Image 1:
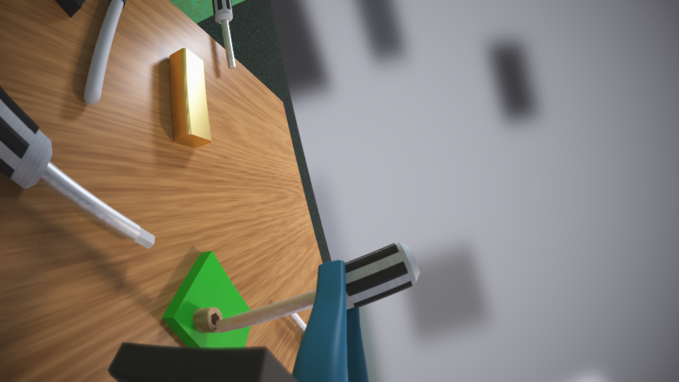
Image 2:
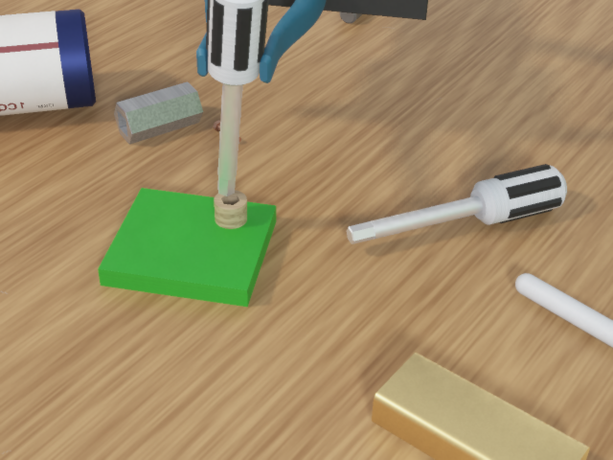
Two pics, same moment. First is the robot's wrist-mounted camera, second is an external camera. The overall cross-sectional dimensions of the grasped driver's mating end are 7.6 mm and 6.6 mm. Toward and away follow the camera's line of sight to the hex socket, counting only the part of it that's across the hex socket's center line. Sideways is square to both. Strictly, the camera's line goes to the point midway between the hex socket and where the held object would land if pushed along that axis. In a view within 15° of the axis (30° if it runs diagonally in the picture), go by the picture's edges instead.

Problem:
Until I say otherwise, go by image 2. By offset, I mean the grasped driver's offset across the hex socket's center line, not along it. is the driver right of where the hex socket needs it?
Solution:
no

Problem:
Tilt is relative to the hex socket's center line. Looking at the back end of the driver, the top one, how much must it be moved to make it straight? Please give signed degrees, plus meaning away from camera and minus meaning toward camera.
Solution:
+8°

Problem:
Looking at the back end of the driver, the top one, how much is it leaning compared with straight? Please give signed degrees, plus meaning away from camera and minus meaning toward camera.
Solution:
-8°

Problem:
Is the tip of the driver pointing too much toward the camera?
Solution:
No

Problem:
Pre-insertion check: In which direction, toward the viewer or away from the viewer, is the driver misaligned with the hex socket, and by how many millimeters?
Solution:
Away from the viewer, 3.2 mm

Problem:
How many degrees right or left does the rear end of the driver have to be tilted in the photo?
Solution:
4° left.

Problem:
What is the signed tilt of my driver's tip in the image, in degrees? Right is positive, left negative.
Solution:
-4°

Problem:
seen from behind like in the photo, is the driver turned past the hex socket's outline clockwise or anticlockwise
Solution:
clockwise
